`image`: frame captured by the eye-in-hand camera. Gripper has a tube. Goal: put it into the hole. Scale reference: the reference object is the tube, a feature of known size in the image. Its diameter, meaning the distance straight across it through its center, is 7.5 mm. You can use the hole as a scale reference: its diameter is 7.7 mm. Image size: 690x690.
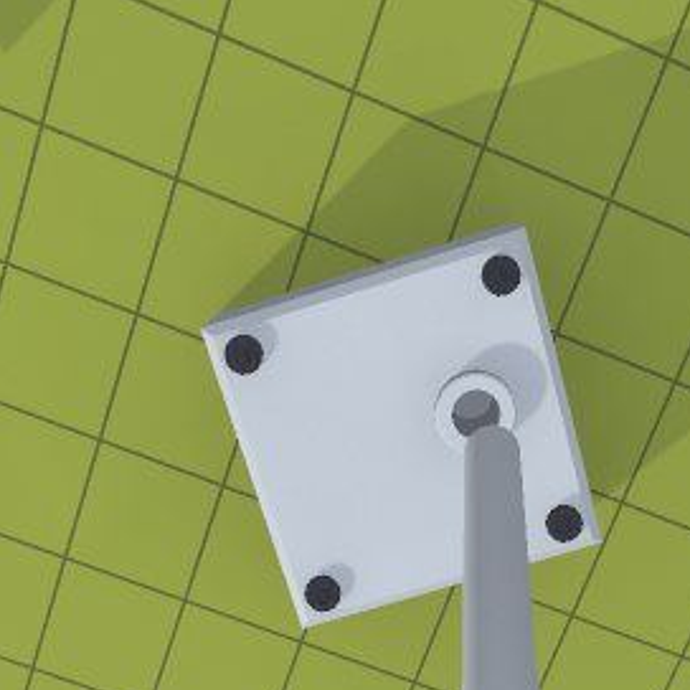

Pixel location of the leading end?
[492, 451]
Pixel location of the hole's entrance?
[476, 414]
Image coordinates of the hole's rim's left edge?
[451, 414]
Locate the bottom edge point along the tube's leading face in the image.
[491, 478]
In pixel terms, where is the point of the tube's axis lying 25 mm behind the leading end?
[494, 530]
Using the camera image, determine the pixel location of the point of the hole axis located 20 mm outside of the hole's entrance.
[484, 437]
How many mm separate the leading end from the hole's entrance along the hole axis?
Hard to tell when looking along the axis: probably 18 to 42 mm. A look from the side would help.
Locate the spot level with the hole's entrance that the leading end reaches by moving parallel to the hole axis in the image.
[477, 410]
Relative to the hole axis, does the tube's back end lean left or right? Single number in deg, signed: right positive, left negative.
-2.8
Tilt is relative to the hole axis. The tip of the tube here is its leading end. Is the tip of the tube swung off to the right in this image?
Yes.
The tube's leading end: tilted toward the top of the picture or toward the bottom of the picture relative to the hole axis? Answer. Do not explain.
Up
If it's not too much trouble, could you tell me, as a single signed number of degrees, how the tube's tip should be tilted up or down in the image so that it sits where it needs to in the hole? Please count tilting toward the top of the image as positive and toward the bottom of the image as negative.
-11.1°
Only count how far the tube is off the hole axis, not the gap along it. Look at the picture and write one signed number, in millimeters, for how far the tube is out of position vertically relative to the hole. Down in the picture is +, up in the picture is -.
-1 mm
